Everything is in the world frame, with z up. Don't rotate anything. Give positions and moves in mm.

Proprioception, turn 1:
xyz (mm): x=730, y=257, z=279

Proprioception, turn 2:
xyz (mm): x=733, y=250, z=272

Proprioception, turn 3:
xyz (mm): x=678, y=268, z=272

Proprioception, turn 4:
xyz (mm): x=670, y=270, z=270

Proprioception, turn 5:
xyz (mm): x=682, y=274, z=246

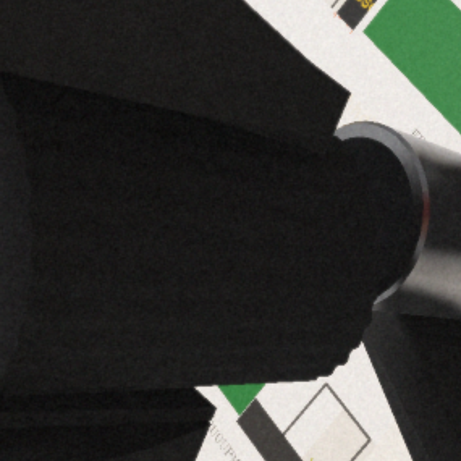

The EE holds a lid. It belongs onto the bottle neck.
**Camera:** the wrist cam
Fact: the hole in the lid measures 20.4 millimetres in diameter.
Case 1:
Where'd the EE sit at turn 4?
x=670, y=270, z=270
